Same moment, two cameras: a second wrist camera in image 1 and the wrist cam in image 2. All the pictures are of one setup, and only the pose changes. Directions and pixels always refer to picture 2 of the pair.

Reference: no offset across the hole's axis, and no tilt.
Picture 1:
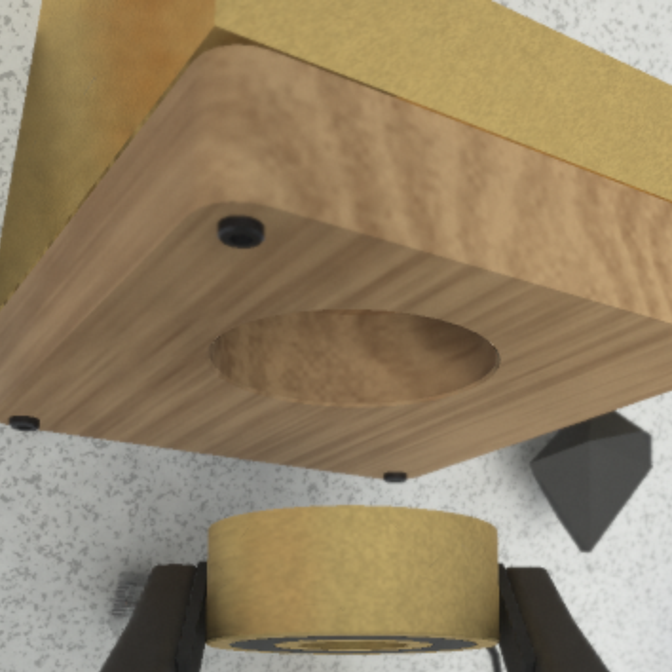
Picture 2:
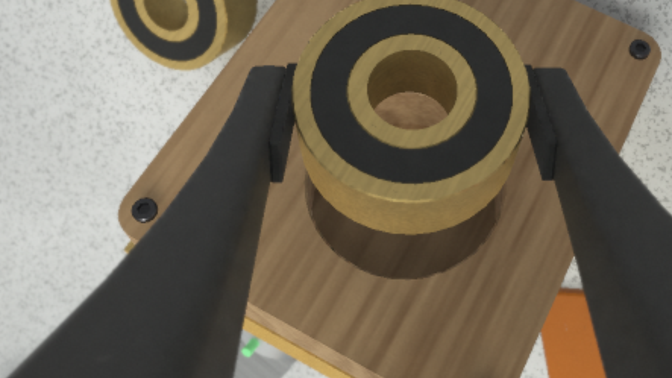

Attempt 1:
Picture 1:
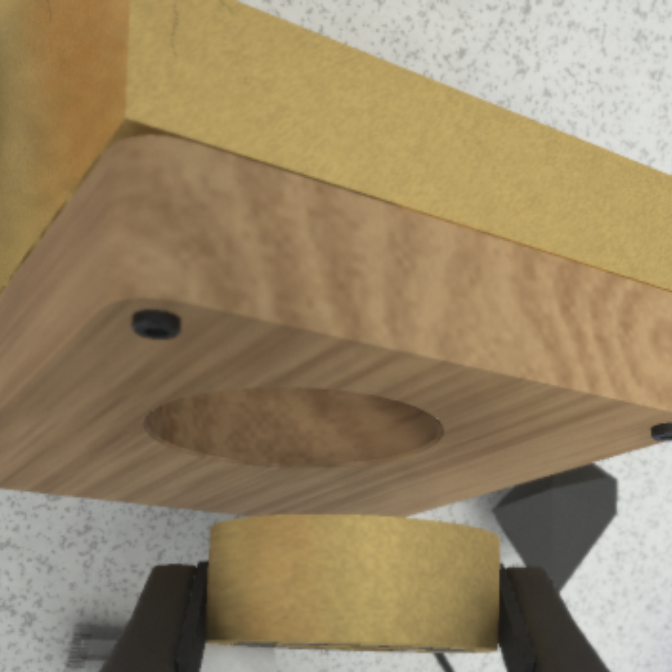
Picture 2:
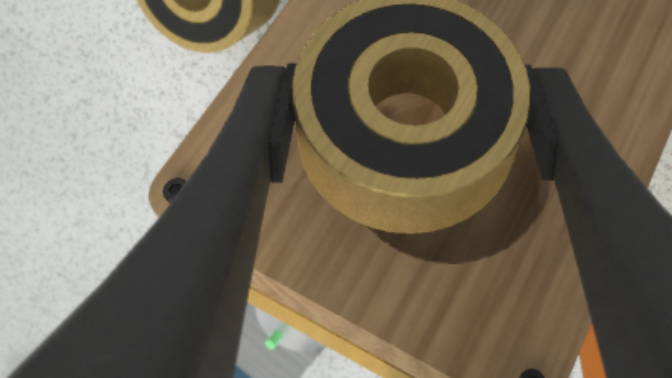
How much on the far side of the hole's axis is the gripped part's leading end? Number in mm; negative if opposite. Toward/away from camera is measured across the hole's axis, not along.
-1.3
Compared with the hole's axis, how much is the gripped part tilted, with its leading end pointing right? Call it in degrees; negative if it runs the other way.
-1

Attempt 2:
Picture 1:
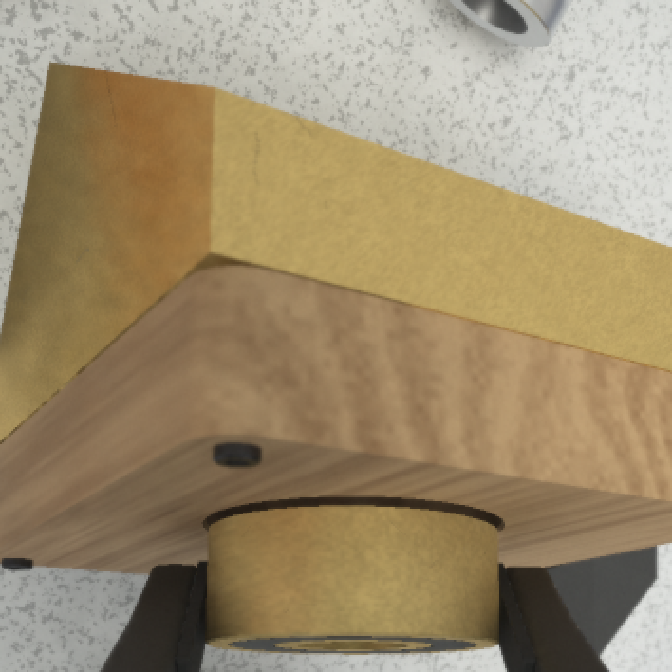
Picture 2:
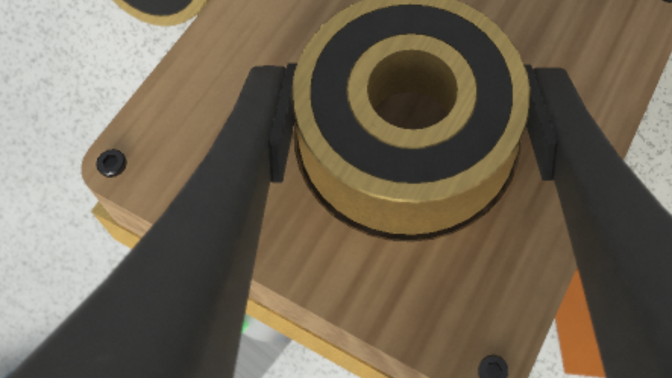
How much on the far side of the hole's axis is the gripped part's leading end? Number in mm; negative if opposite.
0.1
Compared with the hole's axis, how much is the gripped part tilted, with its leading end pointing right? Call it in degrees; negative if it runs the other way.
0

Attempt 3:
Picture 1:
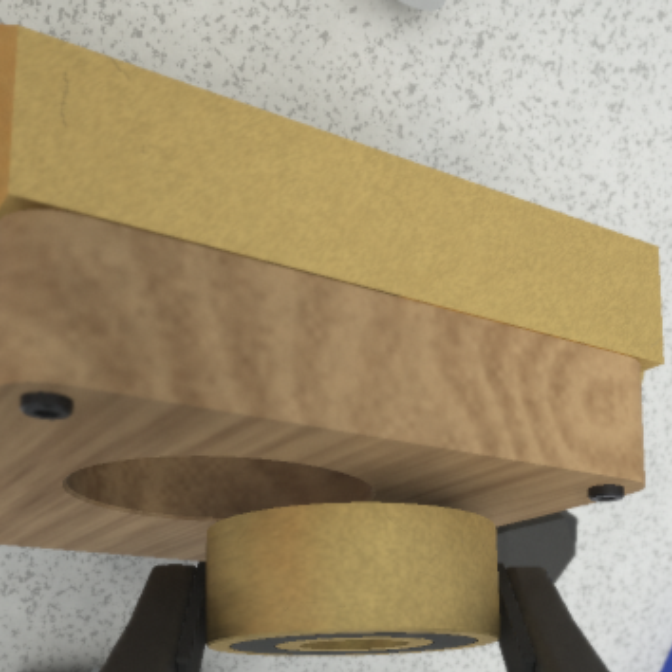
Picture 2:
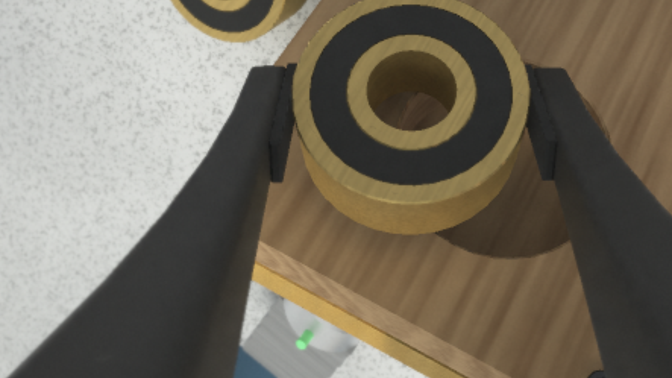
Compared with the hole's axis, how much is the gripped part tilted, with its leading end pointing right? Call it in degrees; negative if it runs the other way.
1
